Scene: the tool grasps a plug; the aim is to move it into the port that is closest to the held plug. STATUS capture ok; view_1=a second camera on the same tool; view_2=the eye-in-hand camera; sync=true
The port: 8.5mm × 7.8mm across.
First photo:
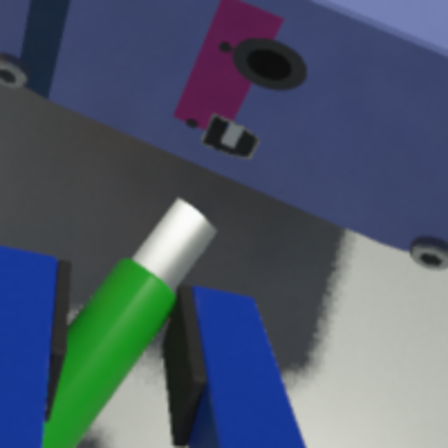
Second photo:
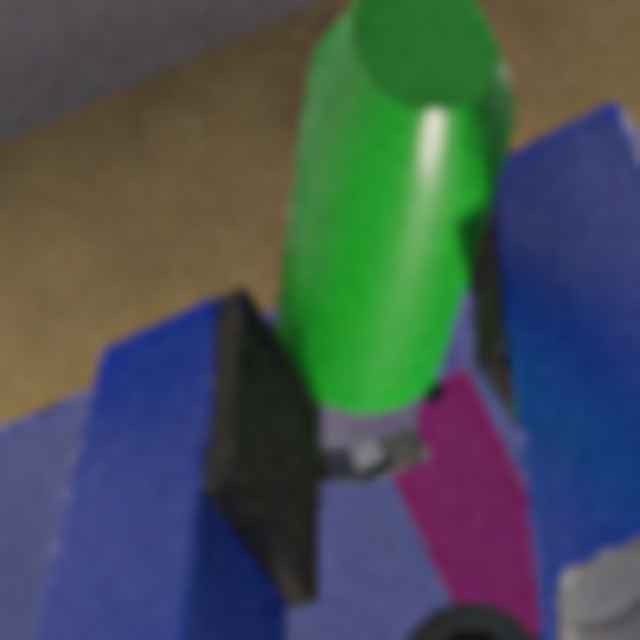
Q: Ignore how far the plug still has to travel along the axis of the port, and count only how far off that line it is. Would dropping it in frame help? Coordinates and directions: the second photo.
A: Yes

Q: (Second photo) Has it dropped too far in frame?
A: No

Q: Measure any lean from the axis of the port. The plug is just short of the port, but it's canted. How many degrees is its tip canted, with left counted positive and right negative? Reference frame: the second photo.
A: +9.2°

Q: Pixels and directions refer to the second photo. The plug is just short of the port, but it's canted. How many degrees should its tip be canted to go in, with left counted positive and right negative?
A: -9.2°

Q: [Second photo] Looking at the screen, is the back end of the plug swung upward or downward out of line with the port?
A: upward

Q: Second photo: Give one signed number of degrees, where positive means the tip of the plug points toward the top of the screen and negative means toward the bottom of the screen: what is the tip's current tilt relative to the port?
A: -15.0
